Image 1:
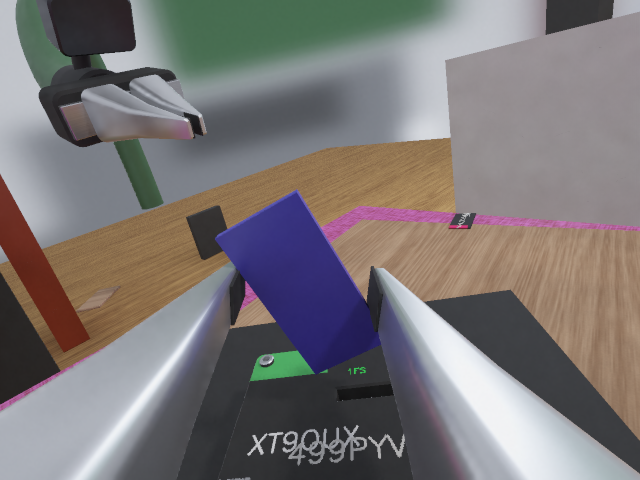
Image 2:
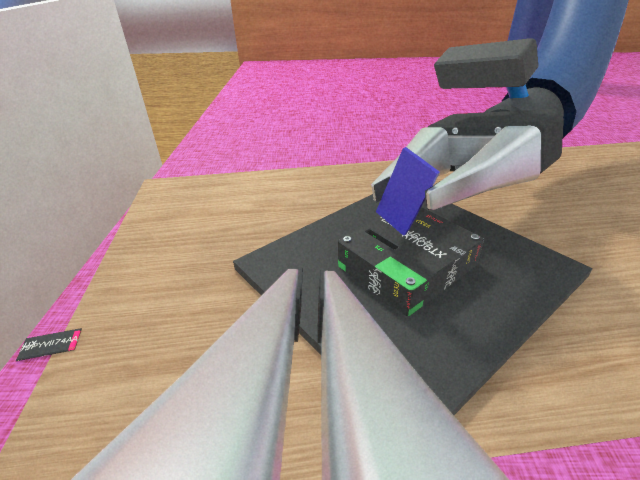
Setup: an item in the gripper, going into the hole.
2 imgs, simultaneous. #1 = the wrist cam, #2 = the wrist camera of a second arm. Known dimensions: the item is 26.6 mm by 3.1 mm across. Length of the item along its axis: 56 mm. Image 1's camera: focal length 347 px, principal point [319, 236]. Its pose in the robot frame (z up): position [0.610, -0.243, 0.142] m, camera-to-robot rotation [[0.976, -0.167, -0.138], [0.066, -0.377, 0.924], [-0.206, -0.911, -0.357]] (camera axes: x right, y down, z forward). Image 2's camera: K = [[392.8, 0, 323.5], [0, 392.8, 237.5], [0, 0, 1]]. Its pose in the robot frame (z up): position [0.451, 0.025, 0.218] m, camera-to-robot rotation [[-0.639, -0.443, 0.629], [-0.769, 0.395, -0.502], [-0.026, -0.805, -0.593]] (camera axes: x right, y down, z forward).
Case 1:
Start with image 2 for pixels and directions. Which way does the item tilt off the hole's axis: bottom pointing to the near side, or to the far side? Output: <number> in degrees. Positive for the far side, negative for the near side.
10.8
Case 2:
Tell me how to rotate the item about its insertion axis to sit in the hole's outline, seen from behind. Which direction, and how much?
Clockwise, 4.3 degrees
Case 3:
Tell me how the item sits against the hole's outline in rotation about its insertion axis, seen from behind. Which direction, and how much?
Counterclockwise, 4.3 degrees
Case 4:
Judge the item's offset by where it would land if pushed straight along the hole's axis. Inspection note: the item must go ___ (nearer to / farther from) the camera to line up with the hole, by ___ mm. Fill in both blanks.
Farther from, 3 mm
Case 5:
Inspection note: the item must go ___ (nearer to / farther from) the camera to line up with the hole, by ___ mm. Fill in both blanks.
Farther from, 3 mm
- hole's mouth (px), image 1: [377, 389]
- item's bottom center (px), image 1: [351, 355]
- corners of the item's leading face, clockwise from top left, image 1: [315, 368], [386, 335], [388, 341], [315, 375]
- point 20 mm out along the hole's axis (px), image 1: [368, 342]
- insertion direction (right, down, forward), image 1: [0.21, 0.91, 0.36]
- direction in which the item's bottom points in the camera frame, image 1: [0.50, 0.80, 0.32]
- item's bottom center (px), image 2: [390, 223]
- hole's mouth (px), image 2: [382, 238]
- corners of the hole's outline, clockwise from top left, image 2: [365, 231], [370, 228], [399, 246], [394, 249]
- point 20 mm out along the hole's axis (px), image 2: [383, 215]
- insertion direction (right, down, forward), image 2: [0.03, 0.80, 0.59]
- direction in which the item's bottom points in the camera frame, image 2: [-0.19, 0.64, 0.75]
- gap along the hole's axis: 17 mm
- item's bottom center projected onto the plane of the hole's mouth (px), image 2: [389, 242]
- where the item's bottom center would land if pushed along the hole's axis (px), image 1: [359, 393]
